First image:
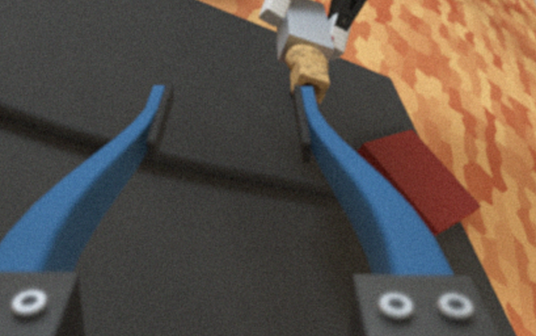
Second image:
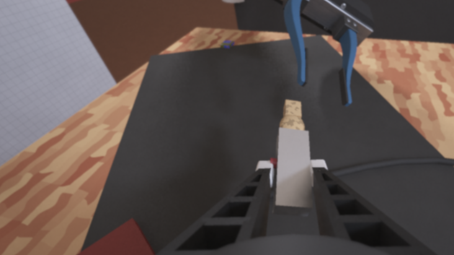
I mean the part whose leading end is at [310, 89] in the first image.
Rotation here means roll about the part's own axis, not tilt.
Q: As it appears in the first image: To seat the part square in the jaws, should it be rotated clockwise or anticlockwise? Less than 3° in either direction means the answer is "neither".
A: clockwise
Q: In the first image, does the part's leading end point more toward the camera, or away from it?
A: toward
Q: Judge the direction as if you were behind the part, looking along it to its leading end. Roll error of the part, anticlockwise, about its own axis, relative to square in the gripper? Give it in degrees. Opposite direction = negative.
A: -11
